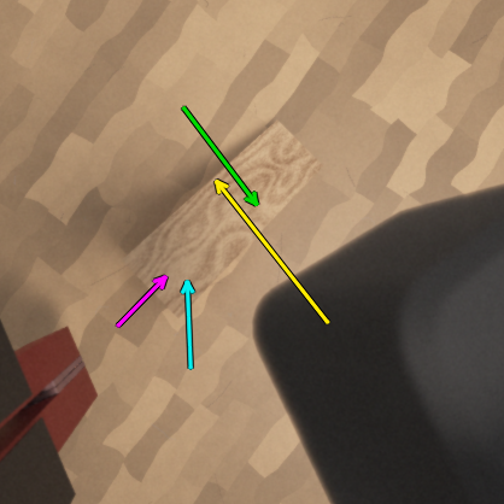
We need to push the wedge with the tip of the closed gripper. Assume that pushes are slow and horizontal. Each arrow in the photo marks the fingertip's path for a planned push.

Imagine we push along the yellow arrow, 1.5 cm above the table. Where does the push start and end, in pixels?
From [327, 322] to [216, 181]

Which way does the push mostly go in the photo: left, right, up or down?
up

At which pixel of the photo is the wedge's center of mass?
[210, 230]

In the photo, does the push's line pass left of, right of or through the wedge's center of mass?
Right of it

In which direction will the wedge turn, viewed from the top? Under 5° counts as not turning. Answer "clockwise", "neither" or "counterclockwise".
counterclockwise
